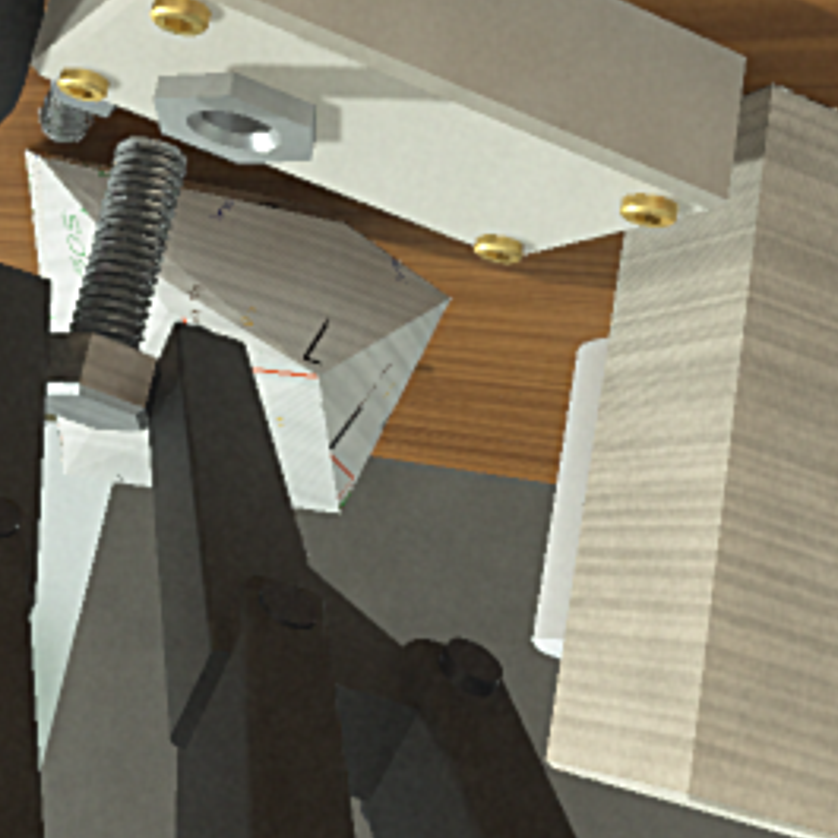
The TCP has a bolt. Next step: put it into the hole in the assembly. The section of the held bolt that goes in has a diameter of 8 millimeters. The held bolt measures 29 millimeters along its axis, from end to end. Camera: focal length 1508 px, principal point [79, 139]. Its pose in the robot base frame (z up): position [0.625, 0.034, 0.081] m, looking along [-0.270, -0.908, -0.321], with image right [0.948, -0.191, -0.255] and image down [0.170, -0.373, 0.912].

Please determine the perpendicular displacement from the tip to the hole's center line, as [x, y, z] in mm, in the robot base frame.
[6.8, -6.5, 0.0]
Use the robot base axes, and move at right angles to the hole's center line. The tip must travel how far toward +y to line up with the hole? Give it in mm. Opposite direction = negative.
-6.5
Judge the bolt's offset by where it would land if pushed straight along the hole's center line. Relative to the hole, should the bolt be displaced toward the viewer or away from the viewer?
Away from the viewer
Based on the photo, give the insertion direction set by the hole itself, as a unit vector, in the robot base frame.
[0.00, 0.00, -1.00]
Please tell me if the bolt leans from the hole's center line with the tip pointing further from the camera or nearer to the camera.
Further
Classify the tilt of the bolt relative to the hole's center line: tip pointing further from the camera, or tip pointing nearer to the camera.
Further
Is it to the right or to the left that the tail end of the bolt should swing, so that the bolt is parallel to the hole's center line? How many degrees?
0°
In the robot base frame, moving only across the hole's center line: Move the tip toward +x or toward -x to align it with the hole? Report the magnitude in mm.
+x, 6.8 mm
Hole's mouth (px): [233, 130]
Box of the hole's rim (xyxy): [197, 115, 268, 145]
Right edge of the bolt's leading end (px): [187, 161]
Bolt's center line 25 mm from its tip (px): [96, 370]
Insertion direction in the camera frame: [0.26, -0.91, 0.32]
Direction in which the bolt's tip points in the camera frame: [0.25, -0.88, 0.40]
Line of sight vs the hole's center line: 69°
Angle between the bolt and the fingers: 46°
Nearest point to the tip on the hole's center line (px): [219, 185]
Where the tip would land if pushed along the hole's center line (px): [167, 98]
